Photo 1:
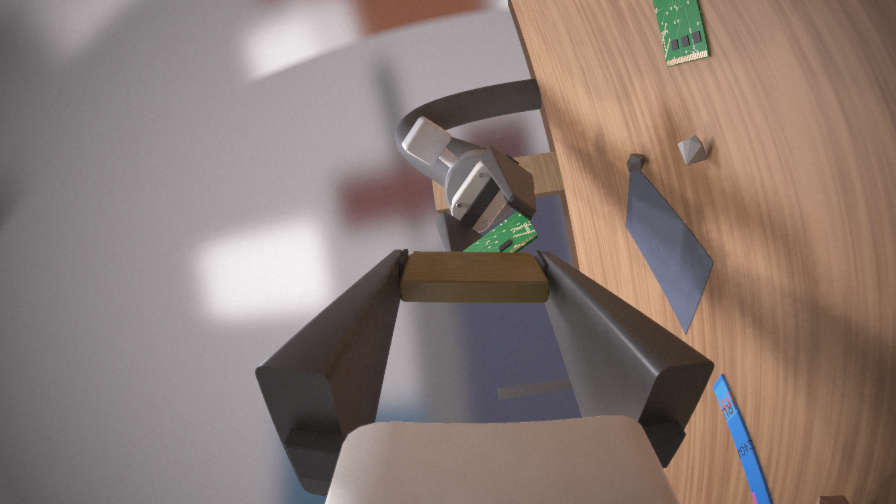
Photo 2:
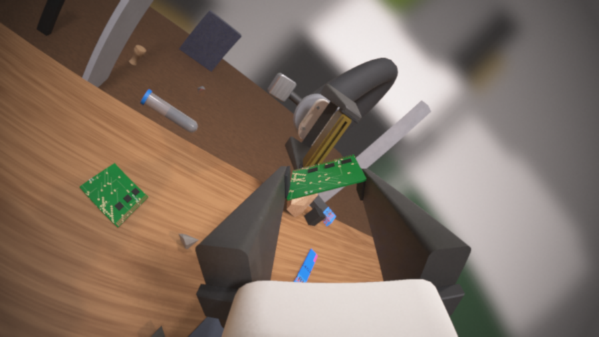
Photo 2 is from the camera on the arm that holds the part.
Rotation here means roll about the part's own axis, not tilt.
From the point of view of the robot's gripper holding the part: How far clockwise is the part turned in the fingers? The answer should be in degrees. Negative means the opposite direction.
-17
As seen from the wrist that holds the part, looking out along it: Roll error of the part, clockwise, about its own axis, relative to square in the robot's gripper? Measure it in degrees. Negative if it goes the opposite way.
-17
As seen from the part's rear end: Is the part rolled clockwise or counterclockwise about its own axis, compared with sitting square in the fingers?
Counterclockwise
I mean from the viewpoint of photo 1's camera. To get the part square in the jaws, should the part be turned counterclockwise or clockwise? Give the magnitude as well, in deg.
17° counterclockwise
